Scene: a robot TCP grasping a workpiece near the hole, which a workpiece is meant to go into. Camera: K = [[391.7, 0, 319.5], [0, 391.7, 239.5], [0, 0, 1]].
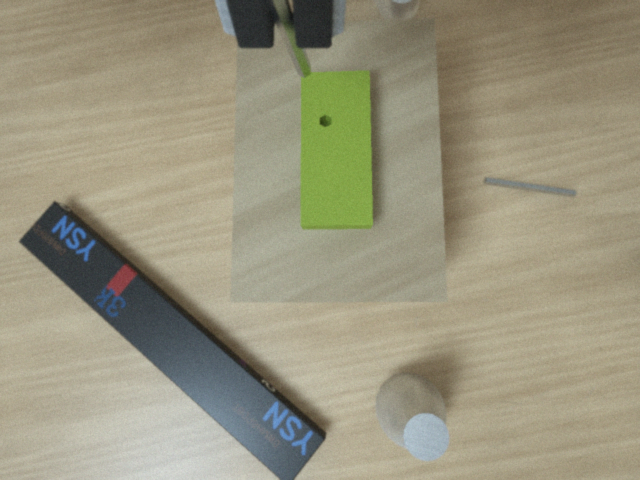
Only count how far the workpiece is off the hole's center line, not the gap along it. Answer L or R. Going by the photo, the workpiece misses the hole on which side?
L
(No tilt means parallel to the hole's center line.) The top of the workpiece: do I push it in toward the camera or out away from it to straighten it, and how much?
Out away from the camera, 9 degrees
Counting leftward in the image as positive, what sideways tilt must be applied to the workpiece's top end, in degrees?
-5°
